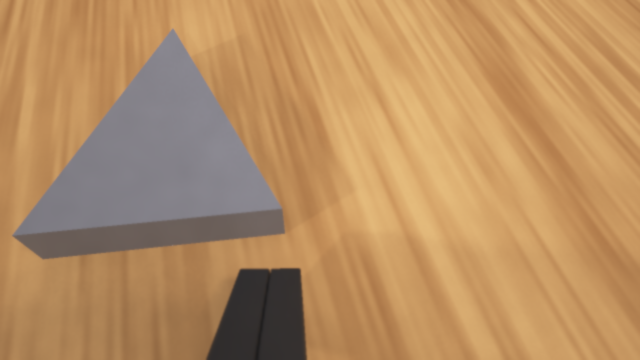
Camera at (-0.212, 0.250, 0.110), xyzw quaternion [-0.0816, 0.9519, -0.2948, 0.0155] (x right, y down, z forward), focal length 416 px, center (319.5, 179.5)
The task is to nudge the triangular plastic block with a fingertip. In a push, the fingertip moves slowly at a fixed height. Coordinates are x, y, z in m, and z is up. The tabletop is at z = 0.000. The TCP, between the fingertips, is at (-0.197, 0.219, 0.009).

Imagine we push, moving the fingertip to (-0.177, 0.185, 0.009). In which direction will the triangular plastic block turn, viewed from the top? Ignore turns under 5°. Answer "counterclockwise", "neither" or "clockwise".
counterclockwise
